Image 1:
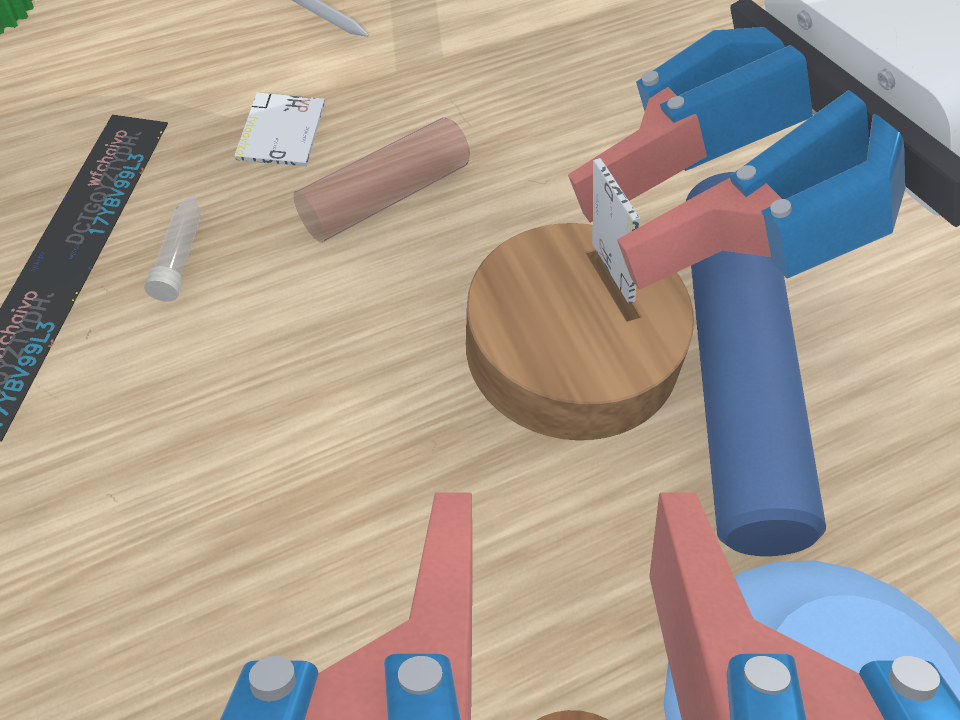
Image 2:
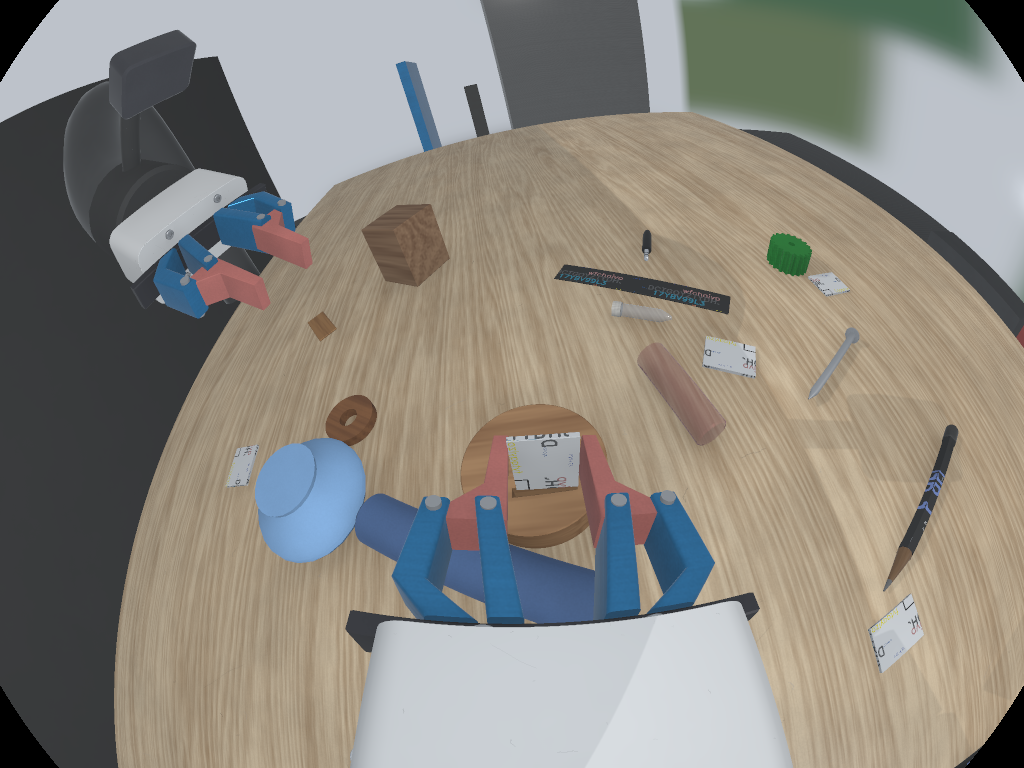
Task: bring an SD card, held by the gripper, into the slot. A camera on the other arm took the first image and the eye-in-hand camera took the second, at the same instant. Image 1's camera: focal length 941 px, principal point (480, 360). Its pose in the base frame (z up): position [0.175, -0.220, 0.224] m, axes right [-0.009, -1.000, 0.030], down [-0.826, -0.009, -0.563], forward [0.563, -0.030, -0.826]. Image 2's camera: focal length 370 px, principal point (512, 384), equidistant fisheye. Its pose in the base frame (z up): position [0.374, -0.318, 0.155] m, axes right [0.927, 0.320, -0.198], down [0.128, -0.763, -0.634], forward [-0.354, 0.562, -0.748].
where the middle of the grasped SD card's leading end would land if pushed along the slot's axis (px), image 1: (611, 279)
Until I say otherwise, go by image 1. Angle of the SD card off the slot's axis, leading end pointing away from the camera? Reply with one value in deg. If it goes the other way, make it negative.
0
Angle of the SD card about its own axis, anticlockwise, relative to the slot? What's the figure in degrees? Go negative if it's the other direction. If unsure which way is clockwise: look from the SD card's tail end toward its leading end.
-2
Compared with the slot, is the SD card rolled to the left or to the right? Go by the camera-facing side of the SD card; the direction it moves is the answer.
left
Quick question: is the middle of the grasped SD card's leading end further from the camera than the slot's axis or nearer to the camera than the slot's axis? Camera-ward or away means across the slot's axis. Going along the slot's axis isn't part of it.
further
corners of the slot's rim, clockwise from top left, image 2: (511, 487), (575, 479), (577, 488), (512, 497)
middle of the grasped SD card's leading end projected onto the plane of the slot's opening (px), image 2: (548, 489)
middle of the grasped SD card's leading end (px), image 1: (613, 272)
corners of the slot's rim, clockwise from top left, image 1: (586, 252), (599, 248), (640, 316), (626, 320)
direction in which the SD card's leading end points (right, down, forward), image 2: [0.12, 0.72, 0.69]
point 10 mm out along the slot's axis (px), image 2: (540, 478)
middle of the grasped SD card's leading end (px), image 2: (547, 486)
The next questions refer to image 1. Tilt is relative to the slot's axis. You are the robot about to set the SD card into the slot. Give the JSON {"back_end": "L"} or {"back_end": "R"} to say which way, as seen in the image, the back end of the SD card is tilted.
{"back_end": "L"}
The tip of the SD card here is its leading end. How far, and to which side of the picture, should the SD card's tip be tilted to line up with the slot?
7° to the left
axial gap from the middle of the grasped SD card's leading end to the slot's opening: 2.9 mm
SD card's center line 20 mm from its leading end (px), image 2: (544, 457)
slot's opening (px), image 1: (612, 283)
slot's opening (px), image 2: (544, 488)
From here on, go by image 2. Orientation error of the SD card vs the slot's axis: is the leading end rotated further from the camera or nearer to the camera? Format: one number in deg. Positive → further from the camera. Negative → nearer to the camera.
-5
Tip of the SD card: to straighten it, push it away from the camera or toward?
Away
